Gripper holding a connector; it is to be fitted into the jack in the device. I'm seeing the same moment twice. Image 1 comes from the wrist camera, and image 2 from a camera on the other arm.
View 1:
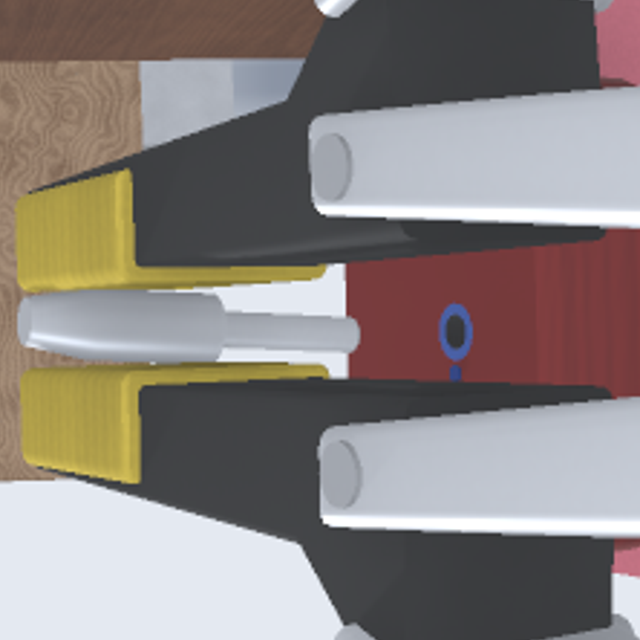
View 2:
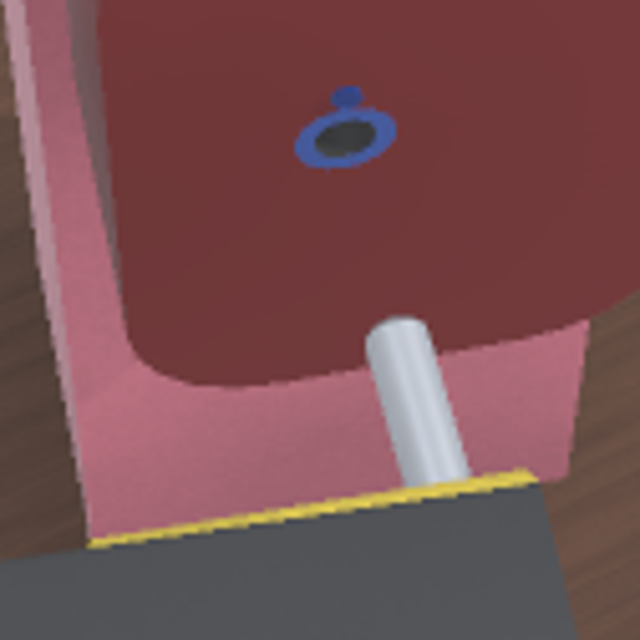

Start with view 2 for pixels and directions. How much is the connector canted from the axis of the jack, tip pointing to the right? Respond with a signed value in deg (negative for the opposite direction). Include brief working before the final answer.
Tip at (393, 327)
10 mm back along its center line: (434, 470)
If it were straight, that would be at (428, 467)
The difference has a component of 5.1 px to the right
At about 16.52 px/mm, that's 5.1 / 16.52 = 0.3 mm
Its back end leans asin(0.3 / 10) = 2° that way, so its tip points to the left
Final answer: -2
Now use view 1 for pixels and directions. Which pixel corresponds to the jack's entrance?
(455, 331)
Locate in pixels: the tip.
(354, 335)
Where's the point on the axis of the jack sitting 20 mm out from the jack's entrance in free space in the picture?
(312, 336)
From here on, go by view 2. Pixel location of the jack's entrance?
(345, 138)
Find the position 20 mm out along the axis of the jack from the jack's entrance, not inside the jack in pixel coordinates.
(413, 404)
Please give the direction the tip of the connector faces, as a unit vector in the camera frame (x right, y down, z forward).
[-0.26, -0.84, 0.47]
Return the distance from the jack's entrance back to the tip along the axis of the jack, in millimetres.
14.4 mm
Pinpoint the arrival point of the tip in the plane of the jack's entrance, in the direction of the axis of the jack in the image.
(344, 138)
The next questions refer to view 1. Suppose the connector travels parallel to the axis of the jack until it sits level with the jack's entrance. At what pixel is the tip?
(455, 331)
